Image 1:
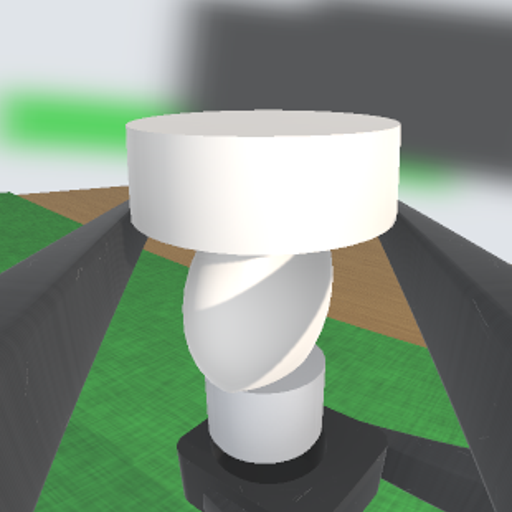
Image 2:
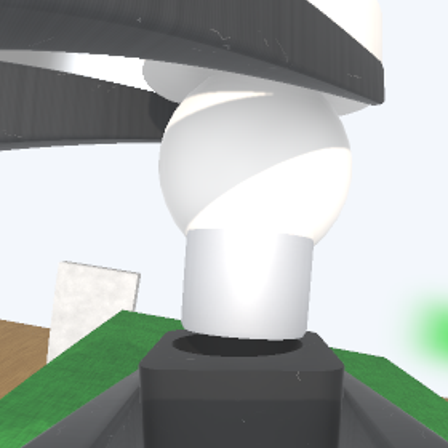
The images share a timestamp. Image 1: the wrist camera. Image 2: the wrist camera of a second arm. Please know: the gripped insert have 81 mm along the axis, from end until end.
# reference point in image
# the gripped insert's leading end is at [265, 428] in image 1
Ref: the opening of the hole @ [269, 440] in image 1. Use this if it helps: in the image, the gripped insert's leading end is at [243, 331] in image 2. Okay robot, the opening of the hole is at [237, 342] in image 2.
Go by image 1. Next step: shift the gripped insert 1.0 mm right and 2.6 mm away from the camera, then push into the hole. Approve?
Not yet. That move goes the wrong way. Tilt the gripped insert's rear end 5 degrees toward the camera, pivoting on its tip. Move the gripped insert 1.0 mm right and 2.6 mm toward the camera. Then push it straight in.
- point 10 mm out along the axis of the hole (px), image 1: [269, 414]
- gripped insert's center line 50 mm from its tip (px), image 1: [263, 255]
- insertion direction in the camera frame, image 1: [0.00, 0.97, 0.26]
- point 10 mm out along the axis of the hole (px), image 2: [237, 299]
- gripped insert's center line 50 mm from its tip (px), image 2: [258, 124]
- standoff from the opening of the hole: 2.4 mm
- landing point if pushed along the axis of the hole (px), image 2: [243, 340]
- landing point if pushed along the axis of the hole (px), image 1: [265, 434]
